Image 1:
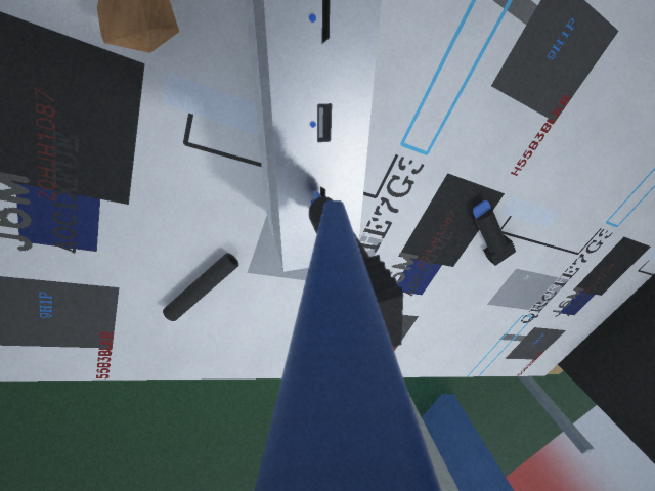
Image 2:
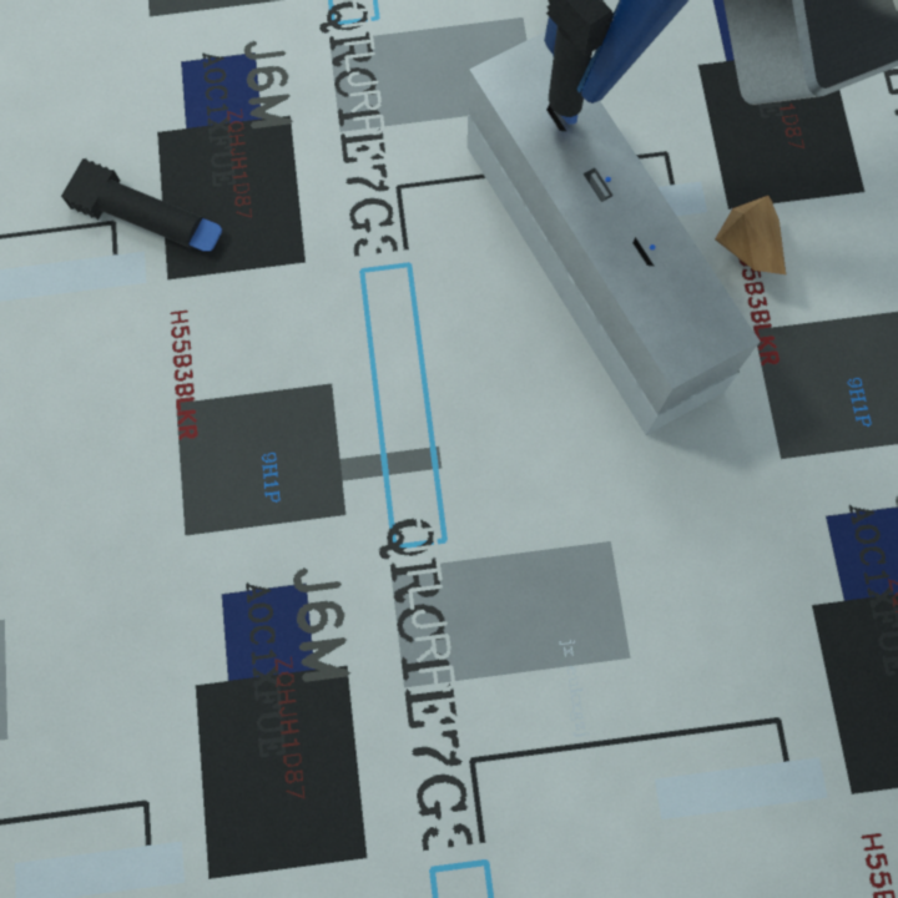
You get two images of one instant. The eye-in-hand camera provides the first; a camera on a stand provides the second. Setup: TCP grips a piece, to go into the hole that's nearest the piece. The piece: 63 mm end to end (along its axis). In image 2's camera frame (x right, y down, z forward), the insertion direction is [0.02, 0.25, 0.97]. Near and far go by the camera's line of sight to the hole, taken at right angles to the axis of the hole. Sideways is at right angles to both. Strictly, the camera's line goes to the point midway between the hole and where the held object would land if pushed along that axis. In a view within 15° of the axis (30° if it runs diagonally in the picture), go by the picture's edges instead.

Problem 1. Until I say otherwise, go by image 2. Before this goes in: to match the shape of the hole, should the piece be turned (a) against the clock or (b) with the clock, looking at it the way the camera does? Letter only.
b
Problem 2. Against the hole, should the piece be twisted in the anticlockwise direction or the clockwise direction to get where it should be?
clockwise
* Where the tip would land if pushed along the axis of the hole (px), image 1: (316, 200)
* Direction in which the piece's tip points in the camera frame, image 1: [-0.28, -0.56, 0.78]
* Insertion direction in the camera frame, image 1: [-0.28, -0.56, 0.78]
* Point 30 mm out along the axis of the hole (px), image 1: (348, 244)
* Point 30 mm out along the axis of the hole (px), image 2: (562, 68)
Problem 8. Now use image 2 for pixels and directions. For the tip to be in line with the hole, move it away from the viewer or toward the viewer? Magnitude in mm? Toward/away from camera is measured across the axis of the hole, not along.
1.2 mm toward
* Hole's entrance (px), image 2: (555, 119)
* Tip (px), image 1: (317, 201)
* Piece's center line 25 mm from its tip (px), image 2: (569, 72)
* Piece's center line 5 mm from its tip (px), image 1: (320, 208)
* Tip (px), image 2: (563, 115)
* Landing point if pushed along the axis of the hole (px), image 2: (562, 116)
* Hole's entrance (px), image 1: (323, 200)
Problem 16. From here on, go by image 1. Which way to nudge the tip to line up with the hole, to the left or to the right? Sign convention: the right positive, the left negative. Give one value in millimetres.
2.1
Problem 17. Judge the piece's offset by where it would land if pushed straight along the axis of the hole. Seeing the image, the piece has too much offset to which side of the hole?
The left
